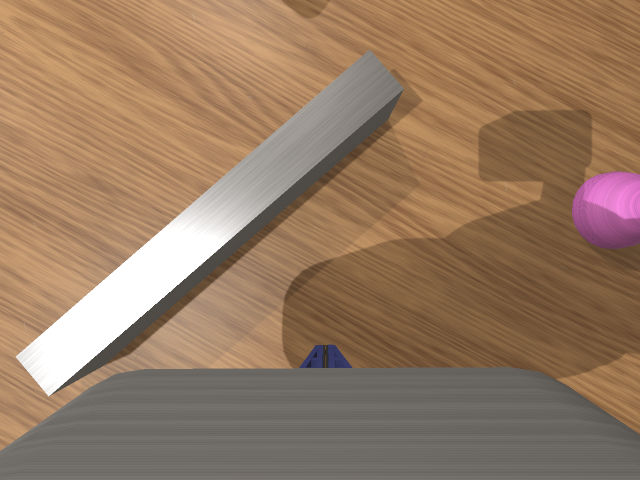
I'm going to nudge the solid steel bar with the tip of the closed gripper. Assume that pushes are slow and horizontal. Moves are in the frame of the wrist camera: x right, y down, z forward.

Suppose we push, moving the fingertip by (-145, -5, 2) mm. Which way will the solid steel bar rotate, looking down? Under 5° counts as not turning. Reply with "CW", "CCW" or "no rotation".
CW

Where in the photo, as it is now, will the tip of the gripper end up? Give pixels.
(14, 336)

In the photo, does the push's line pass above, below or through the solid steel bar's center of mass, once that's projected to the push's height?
Below it
